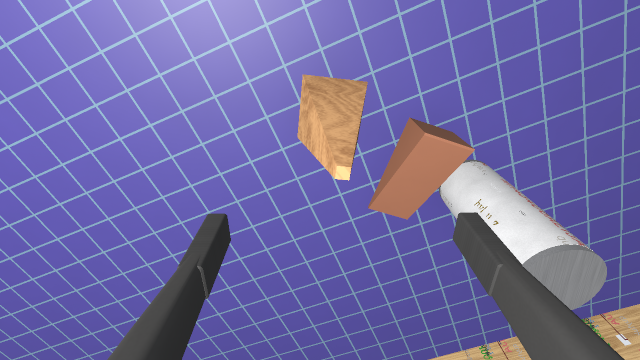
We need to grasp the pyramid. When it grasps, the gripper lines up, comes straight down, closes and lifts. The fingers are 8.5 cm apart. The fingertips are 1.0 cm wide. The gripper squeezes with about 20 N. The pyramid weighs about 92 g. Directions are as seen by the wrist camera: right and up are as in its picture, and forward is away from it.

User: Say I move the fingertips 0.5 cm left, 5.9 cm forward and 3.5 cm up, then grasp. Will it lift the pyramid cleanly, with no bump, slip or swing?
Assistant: Yes.

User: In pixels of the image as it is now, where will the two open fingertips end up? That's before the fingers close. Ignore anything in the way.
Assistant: (250, 149) and (401, 149)

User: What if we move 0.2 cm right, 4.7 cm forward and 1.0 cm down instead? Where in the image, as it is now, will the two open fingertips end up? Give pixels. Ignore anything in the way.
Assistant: (258, 233) and (419, 232)

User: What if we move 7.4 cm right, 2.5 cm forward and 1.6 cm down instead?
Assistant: (408, 253) and (593, 252)

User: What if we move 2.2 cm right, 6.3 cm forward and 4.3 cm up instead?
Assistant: (298, 137) and (445, 136)

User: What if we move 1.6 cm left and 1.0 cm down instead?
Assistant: (187, 253) and (413, 251)
